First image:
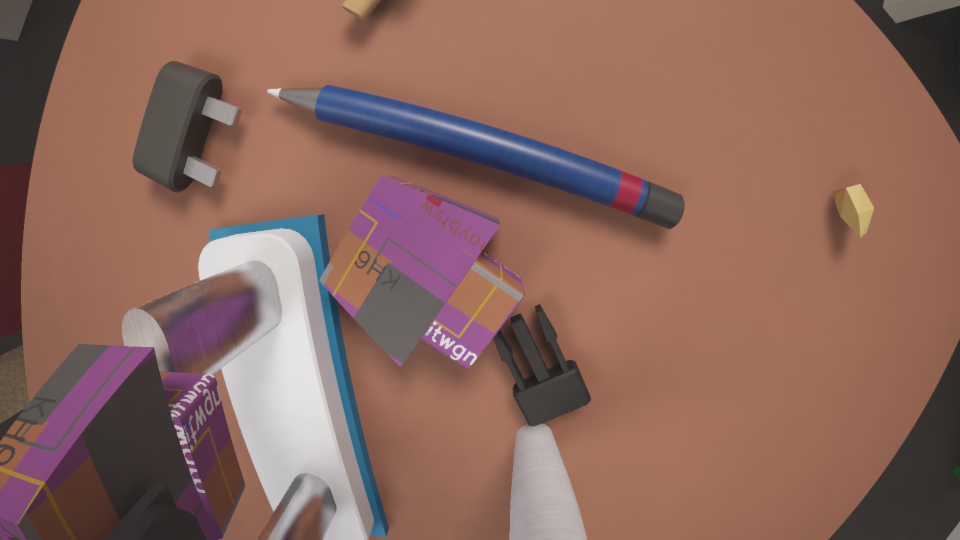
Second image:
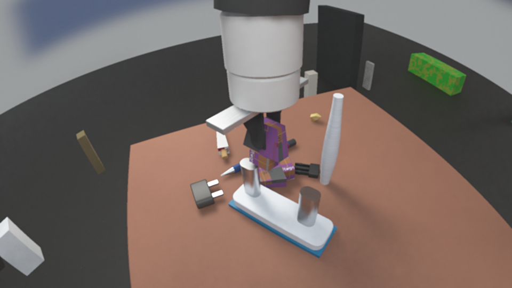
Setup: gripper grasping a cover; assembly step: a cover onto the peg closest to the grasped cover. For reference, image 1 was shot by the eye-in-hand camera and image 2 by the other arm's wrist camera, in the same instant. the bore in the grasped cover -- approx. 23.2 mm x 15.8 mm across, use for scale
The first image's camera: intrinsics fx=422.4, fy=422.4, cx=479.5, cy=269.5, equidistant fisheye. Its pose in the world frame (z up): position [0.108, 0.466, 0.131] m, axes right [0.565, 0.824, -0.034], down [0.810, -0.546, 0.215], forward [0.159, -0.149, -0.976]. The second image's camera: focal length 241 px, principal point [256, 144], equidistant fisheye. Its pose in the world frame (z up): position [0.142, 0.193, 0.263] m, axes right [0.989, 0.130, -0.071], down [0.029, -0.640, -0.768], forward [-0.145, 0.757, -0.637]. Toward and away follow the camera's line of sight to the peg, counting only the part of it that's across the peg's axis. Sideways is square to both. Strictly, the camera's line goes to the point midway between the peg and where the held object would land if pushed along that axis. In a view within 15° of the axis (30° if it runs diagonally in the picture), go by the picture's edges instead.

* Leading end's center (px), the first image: [189, 432]
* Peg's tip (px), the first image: [149, 359]
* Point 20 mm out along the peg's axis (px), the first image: [85, 400]
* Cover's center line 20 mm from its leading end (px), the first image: [147, 488]
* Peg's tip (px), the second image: [249, 163]
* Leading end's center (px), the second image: [264, 162]
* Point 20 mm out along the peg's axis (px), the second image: [247, 150]
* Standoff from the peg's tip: 2.8 mm
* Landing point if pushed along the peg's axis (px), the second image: [264, 164]
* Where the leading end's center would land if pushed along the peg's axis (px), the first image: [196, 426]

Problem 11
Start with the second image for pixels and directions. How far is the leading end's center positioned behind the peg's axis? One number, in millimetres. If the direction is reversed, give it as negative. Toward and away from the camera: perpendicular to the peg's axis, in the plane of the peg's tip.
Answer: -3.7

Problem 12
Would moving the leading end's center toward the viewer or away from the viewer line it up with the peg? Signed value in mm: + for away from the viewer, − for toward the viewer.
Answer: 3.7

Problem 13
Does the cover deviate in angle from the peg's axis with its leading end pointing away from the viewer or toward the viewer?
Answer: Toward

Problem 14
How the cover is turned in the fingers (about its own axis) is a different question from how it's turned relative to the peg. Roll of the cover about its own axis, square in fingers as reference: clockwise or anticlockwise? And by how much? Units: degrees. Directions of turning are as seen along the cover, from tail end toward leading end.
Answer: 0°

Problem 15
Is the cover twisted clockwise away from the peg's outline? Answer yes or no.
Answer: Yes

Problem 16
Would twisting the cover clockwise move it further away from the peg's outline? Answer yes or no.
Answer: Yes

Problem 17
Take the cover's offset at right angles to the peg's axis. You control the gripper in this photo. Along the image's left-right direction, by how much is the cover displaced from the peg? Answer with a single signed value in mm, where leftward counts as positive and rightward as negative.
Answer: -17.1 mm

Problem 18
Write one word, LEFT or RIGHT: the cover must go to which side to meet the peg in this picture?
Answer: LEFT

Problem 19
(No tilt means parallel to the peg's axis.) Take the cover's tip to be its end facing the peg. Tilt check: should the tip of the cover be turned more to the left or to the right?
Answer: right

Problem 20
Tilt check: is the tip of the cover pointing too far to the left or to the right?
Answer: left

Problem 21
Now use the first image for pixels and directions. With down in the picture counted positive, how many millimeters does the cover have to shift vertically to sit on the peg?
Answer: -17.5 mm
